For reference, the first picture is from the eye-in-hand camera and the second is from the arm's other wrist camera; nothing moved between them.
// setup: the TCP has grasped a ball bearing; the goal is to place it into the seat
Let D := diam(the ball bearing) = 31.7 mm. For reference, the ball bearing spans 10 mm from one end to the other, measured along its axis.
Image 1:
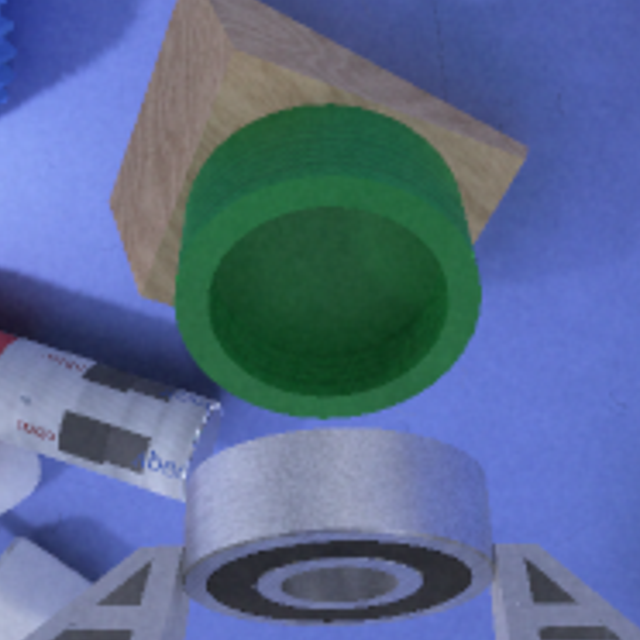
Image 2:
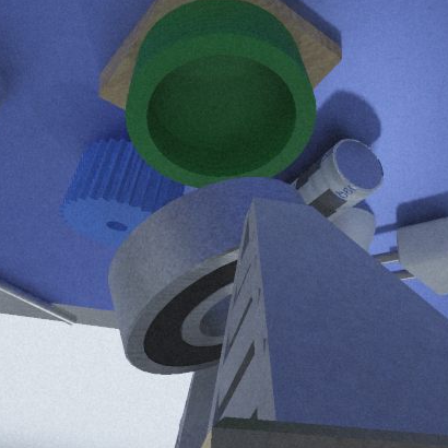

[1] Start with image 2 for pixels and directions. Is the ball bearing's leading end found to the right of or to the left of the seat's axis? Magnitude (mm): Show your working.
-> Leading end at (214, 252), seat at (222, 121)
Gap along the axis ≈ 34.6 mm
Pushed straight in, it lands at (211, 120)
Its miss has a component of 11.3 px left
Scale that way ≈ 4.7 px/mm
Offset = 11.3 / 4.7 = 2.4 mm
So: 2.4 mm left
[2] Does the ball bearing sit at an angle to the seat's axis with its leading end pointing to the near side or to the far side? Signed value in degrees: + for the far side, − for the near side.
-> -6
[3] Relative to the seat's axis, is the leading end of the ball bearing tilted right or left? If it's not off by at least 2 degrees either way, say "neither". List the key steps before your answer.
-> Leading end at (214, 252)
10 mm back along its center line: (240, 310)
If it were straight, that would be at (216, 312)
The difference has a component of 24.3 px right
At about 7.34 px/mm, that's 24.3 / 7.34 = 3.3 mm
Its tail end leans asin(3.3 / 10) = 19° that way, so its leading end points left
So: Left
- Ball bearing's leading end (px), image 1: (337, 491)
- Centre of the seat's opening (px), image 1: (329, 308)
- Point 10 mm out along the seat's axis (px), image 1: (331, 357)
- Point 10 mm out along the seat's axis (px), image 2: (224, 151)
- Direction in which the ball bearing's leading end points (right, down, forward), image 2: [-0.41, -0.63, 0.66]
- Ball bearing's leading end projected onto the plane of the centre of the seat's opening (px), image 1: (327, 293)
